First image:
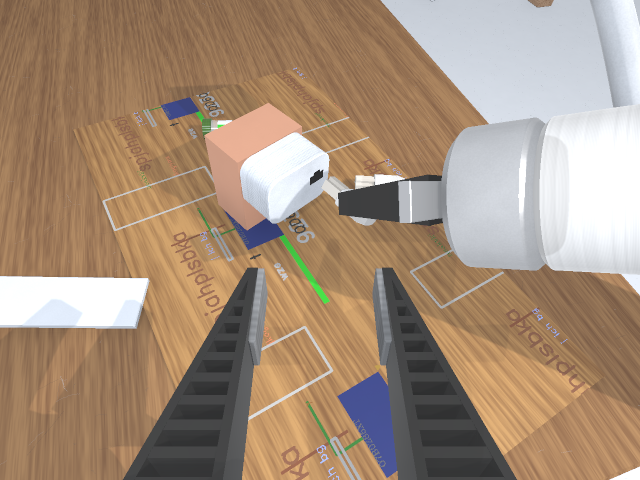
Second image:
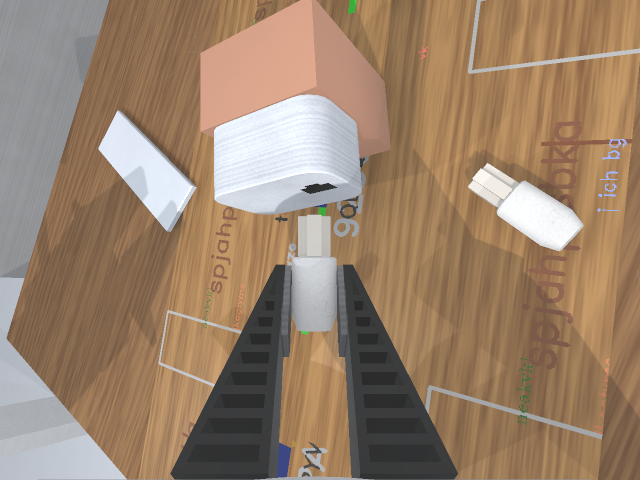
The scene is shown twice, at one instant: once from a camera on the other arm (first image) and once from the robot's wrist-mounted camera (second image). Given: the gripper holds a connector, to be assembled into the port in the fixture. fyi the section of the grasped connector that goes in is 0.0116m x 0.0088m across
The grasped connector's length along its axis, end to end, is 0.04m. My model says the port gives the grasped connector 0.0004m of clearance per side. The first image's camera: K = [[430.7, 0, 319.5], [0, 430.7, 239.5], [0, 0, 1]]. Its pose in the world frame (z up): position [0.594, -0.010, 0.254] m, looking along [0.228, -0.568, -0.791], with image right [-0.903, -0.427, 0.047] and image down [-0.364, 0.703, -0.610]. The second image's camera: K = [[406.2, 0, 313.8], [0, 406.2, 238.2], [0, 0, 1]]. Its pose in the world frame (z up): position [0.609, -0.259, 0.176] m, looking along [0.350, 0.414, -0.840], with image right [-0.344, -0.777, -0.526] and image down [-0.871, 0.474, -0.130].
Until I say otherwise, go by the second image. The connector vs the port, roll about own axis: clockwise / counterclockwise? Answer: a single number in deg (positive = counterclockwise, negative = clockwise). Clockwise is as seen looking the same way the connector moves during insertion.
-32

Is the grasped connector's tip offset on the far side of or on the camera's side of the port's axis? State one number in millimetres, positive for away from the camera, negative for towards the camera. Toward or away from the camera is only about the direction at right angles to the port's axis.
-2.7

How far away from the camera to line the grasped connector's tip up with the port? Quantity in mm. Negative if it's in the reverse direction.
2.7

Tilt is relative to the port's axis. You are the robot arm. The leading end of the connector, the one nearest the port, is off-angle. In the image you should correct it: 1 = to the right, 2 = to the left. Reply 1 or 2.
2

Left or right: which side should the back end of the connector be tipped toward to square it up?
Right

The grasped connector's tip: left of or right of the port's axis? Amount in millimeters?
Left, 2.3 mm

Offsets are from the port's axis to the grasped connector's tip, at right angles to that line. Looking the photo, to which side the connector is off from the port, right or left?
Left
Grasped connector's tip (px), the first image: (328, 183)
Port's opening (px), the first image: (316, 177)
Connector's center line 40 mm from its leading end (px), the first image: (371, 219)
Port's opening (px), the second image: (318, 188)
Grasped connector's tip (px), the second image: (314, 217)
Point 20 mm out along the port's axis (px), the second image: (321, 240)
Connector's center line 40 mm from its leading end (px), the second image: (314, 329)
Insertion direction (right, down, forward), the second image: [-0.05, -0.98, 0.18]
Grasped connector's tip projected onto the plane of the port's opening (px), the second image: (312, 186)
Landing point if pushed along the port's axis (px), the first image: (316, 174)

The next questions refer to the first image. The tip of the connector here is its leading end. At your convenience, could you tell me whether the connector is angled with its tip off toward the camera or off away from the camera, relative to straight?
Away

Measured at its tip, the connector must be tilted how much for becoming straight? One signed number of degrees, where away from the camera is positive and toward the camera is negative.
-2°
